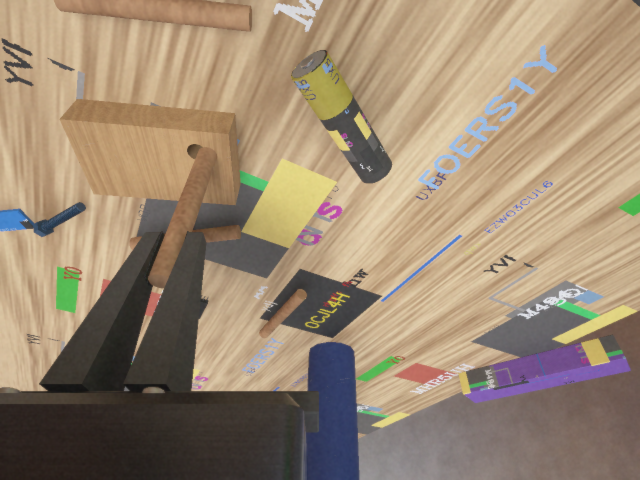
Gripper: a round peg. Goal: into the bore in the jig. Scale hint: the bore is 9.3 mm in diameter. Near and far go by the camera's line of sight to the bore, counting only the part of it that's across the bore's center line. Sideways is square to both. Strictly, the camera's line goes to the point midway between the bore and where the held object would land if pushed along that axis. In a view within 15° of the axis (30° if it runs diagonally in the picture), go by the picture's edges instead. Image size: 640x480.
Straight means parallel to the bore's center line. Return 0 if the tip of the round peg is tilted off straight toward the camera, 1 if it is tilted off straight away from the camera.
0

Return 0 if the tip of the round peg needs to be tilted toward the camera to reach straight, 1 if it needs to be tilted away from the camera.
1

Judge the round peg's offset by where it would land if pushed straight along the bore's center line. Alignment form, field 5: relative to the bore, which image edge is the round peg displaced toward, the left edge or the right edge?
Right edge

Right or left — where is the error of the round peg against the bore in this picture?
Right

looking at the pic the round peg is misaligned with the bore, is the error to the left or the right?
to the right
